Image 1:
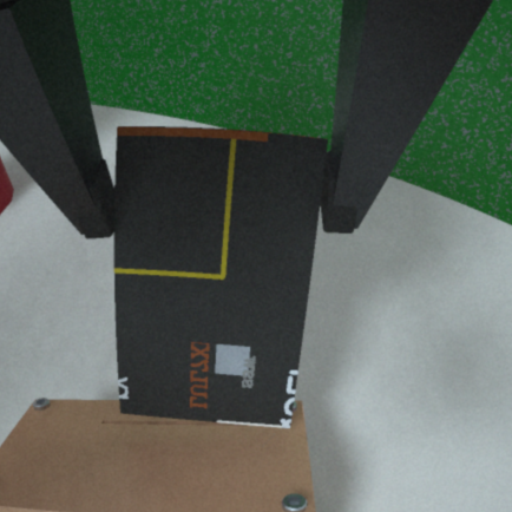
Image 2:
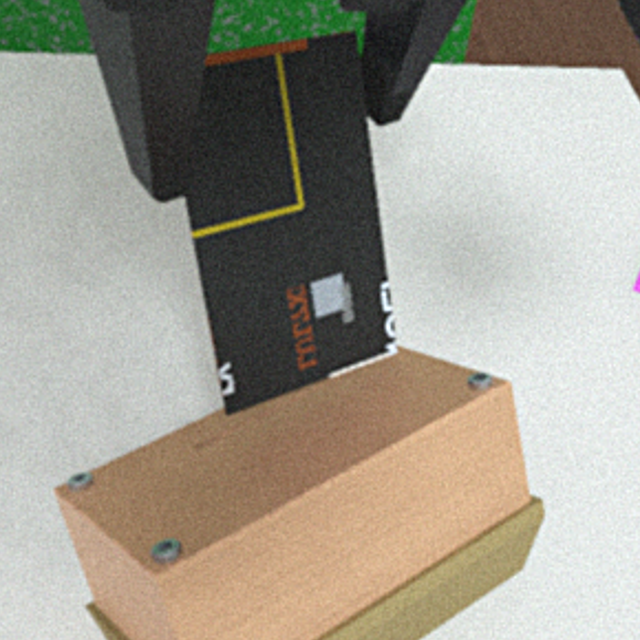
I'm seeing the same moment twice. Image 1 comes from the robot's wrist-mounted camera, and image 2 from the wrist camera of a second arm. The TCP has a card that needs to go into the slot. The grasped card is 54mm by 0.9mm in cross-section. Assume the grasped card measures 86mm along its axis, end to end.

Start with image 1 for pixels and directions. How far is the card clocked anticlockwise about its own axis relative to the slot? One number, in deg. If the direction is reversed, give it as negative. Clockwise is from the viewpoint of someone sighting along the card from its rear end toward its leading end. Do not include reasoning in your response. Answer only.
0.0
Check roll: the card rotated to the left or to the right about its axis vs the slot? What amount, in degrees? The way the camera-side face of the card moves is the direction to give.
0.0 deg
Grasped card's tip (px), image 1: [204, 420]
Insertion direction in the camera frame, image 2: [0.20, 0.90, 0.38]
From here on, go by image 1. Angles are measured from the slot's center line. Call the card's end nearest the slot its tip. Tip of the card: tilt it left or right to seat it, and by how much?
Right by 5.4°
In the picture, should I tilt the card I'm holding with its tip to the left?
No
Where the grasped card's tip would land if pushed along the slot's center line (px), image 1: [204, 430]
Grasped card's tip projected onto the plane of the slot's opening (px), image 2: [319, 394]
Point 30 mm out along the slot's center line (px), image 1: [173, 338]
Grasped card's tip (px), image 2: [316, 382]
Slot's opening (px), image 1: [181, 423]
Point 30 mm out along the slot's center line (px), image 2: [258, 298]
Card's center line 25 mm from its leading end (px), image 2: [301, 291]
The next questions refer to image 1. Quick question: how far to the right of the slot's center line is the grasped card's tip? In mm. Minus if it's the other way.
7
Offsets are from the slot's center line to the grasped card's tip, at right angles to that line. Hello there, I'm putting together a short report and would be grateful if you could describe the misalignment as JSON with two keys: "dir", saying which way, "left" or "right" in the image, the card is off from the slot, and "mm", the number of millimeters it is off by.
{"dir": "right", "mm": 7}
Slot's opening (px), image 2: [286, 403]
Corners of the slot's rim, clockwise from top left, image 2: [195, 446], [364, 362], [369, 364], [198, 448]
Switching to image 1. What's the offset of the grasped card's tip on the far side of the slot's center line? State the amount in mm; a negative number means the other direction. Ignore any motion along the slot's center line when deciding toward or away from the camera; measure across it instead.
-5
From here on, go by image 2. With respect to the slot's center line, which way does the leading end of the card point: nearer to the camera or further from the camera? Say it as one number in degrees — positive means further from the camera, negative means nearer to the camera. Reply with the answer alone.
-3.0
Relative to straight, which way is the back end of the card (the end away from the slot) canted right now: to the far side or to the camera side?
Far side
